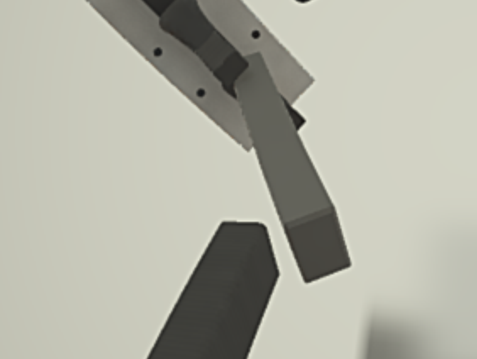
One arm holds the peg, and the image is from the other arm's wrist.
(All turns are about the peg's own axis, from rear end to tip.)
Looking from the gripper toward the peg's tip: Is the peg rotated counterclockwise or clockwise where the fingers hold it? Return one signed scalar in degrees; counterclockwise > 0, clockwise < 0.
+27
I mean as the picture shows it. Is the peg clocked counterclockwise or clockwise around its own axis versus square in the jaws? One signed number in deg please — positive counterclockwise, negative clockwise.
-27
